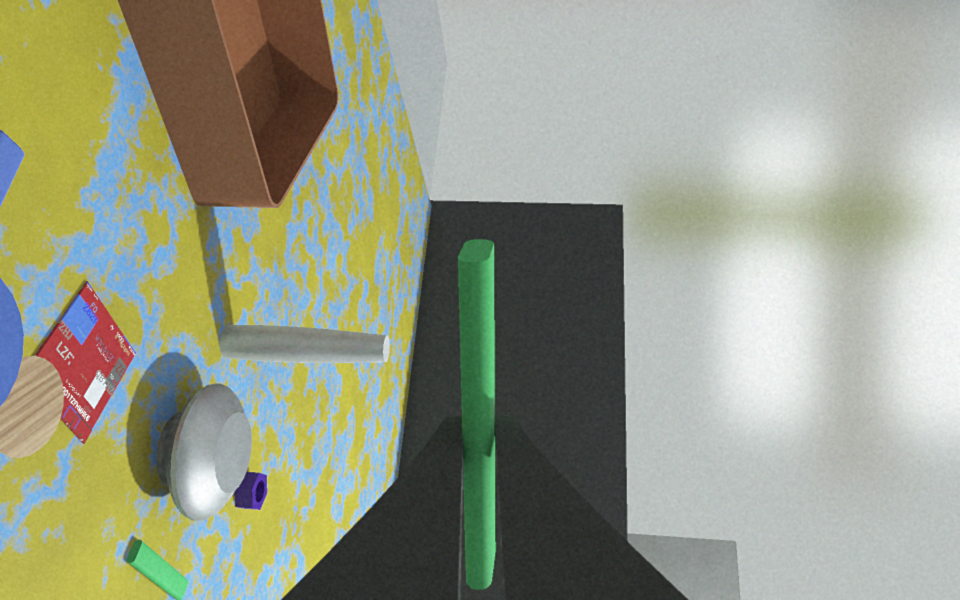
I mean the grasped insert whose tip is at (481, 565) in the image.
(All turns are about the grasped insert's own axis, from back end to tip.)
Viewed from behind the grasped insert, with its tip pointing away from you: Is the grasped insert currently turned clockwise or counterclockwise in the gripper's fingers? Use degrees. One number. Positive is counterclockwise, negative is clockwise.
-7
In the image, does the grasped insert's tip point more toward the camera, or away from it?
Away
